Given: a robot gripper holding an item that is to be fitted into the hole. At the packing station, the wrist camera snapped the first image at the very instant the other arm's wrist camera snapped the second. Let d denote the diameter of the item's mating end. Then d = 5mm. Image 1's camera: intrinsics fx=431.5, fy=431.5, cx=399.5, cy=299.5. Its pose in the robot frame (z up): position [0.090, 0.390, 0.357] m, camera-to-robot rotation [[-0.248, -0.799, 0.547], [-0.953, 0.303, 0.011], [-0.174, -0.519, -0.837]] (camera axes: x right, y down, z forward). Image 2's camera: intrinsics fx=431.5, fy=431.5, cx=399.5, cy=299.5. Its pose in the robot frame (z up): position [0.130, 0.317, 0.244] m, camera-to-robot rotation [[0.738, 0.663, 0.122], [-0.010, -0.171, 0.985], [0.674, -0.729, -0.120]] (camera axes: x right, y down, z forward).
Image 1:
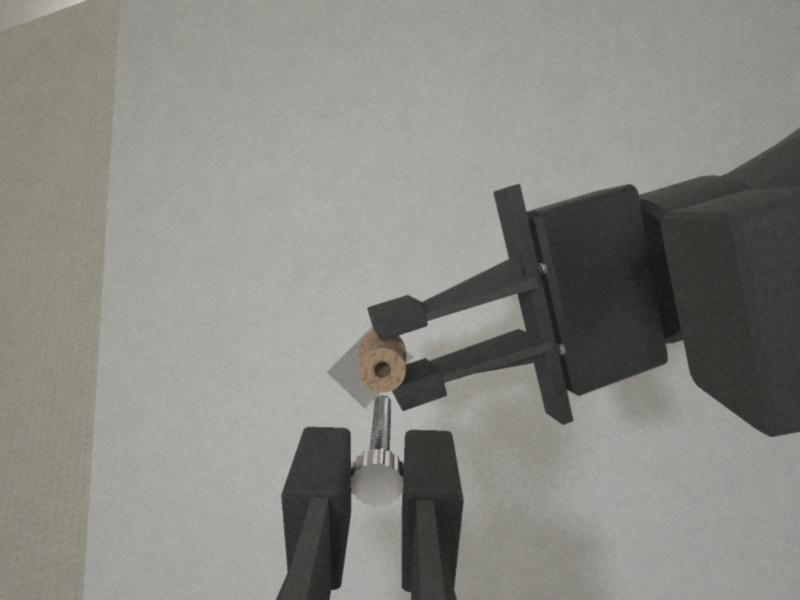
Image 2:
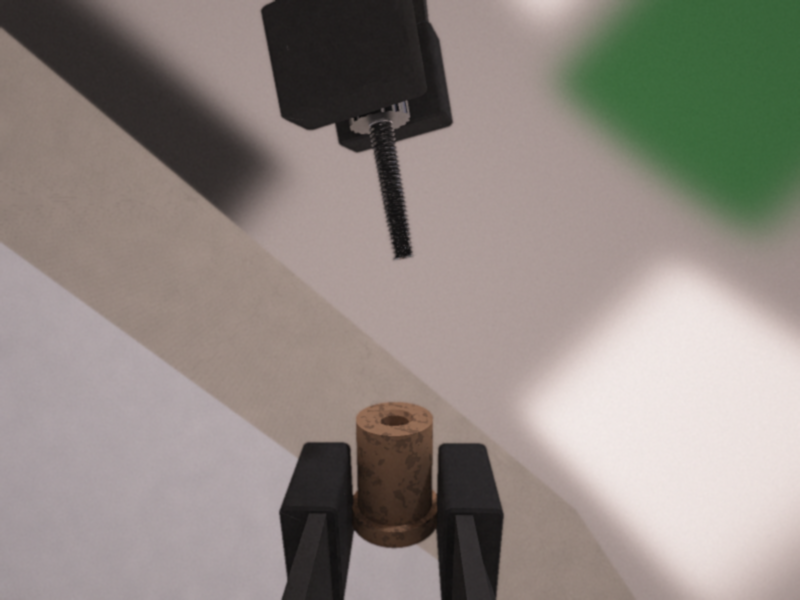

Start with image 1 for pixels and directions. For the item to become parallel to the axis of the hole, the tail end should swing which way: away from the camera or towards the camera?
Towards
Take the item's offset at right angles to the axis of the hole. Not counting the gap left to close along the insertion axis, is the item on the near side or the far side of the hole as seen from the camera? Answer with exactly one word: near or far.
near
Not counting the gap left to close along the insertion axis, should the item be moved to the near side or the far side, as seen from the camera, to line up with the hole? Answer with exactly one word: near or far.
far
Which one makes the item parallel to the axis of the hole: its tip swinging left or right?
Left
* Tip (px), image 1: (383, 401)
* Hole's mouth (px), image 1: (382, 370)
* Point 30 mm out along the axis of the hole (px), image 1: (382, 403)
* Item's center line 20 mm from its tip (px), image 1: (379, 449)
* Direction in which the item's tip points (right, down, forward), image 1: [0.00, -0.35, 0.94]
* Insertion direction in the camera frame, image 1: [-0.04, -0.16, 0.99]
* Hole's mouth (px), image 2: (394, 417)
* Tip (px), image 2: (404, 258)
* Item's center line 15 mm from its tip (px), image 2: (391, 184)
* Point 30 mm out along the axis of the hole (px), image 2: (393, 280)
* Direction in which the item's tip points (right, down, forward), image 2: [0.18, 0.98, 0.07]
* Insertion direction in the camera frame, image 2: [0.00, 0.99, 0.17]
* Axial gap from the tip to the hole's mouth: 34.4 mm
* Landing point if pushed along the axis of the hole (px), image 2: (404, 419)
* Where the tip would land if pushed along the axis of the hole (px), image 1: (383, 364)
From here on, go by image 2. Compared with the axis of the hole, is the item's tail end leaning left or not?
Yes
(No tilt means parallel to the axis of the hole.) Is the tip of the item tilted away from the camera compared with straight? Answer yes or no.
no
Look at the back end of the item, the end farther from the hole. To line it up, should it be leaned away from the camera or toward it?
Toward it
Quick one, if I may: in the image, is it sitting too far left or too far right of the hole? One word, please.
right
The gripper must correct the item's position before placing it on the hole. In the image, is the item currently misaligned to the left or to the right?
To the right
